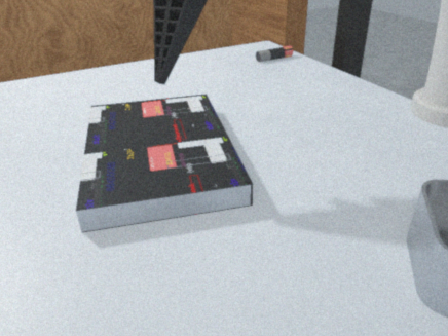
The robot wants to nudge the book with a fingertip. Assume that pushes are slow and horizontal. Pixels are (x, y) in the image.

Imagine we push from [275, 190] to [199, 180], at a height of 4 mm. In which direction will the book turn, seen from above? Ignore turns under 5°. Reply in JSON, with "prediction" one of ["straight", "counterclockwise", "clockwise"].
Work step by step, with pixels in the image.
In the image, it goes mostly left.
The center of mass is at [158, 147]. Projected to the push's height, it's at [159, 153].
The push's line passes below the center of mass.
Pushing left, below the center of mass, turns it clockwise.
Answer: {"prediction": "clockwise"}
